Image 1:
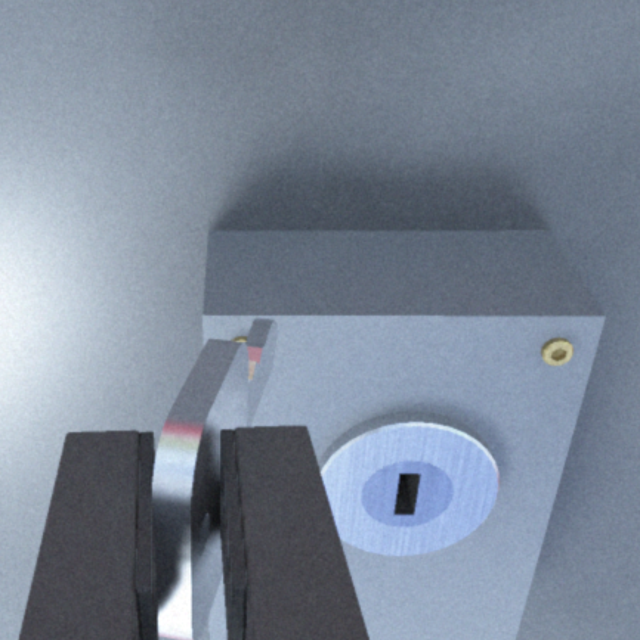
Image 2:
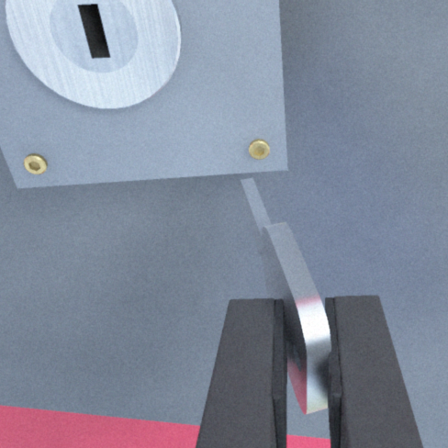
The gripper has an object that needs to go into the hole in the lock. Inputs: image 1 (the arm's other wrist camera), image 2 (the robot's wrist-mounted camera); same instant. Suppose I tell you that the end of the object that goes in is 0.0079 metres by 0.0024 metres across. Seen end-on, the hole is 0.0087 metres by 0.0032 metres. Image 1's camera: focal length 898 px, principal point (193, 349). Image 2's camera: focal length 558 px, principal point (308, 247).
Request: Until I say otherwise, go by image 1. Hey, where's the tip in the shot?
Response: (268, 331)
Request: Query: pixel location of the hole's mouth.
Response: (406, 494)
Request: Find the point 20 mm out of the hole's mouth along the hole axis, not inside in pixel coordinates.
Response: (429, 598)
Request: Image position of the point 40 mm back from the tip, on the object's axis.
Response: (192, 515)
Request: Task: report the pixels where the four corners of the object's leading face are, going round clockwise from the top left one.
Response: (259, 322), (277, 324), (276, 340), (259, 338)
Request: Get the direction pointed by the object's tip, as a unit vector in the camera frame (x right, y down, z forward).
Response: [0.25, -0.46, 0.85]
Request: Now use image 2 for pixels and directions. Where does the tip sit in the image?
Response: (244, 185)
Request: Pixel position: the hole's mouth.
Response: (94, 31)
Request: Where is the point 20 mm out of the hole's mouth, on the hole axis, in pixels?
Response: (65, 78)
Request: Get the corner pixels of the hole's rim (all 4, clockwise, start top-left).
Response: (77, 4), (97, 3), (110, 57), (91, 58)
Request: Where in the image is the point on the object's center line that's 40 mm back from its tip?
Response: (303, 342)
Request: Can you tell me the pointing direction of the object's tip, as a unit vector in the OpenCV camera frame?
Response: [-0.30, -0.67, 0.68]
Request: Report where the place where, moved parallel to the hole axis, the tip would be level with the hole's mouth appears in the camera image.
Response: (244, 181)
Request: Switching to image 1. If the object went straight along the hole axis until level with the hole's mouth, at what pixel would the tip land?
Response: (268, 325)
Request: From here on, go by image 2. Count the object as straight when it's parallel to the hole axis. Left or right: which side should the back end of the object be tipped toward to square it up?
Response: Left
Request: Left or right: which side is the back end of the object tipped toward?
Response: Right
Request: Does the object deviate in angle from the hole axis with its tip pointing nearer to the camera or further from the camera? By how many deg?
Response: Nearer, 2°
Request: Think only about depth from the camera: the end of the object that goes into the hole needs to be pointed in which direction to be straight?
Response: Away from the camera
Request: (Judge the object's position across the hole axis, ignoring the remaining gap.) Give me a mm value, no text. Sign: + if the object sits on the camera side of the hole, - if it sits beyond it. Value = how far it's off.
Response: -21.6
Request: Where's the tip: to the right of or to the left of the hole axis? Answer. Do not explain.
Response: Right
